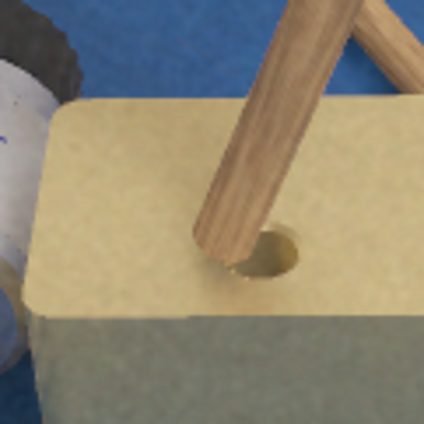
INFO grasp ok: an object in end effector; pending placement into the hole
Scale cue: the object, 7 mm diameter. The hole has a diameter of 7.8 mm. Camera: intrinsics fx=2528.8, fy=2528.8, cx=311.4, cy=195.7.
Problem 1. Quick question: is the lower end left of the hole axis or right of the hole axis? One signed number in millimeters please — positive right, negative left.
-4.5

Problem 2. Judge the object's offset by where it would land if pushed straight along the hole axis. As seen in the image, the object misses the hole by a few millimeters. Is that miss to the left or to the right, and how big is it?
To the left, 4.5 mm

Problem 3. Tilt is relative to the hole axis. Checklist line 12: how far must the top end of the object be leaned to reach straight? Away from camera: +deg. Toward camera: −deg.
4°

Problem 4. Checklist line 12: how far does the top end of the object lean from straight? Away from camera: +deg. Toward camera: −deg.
-4°

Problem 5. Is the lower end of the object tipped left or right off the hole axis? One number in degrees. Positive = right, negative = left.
-20
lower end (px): [220, 244]
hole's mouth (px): [262, 249]
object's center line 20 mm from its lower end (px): [275, 117]
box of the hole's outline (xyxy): [227, 226, 297, 274]
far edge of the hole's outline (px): [260, 226]
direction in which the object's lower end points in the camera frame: [-0.31, 0.68, 0.67]
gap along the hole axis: 1.4 mm
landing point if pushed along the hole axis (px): [221, 254]
